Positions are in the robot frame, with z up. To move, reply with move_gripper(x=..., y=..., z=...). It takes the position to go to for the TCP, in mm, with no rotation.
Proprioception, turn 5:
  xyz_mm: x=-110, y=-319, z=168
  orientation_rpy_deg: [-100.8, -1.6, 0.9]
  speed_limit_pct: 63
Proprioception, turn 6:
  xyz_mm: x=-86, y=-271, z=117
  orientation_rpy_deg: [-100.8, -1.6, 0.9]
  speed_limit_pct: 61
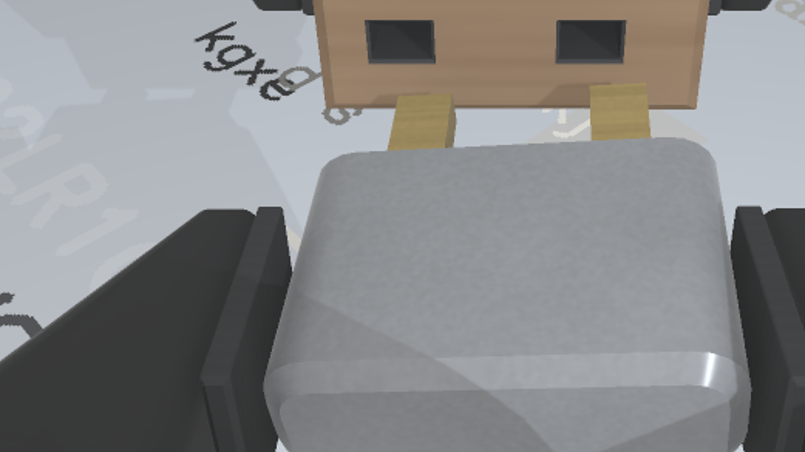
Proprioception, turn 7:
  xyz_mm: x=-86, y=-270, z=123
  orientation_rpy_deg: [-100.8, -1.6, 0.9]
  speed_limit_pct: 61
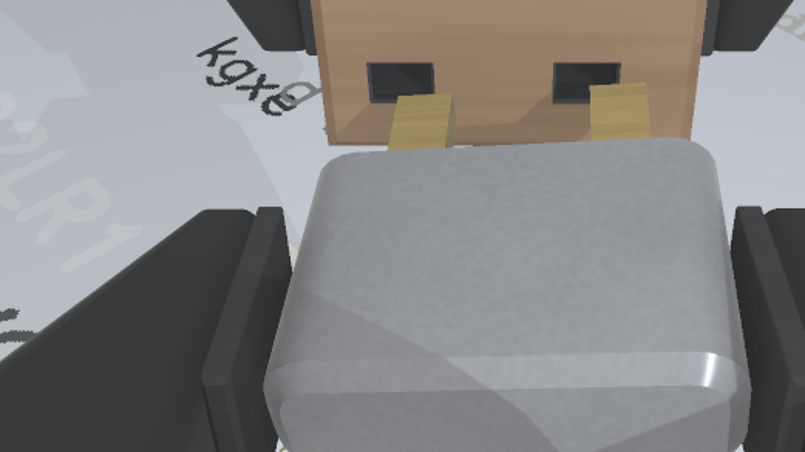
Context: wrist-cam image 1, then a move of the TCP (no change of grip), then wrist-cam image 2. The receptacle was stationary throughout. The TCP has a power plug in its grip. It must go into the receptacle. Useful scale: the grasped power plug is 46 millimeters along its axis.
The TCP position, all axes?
x=-86, y=-270, z=123

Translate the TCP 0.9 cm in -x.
move_gripper(x=-95, y=-270, z=123)

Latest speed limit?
61%
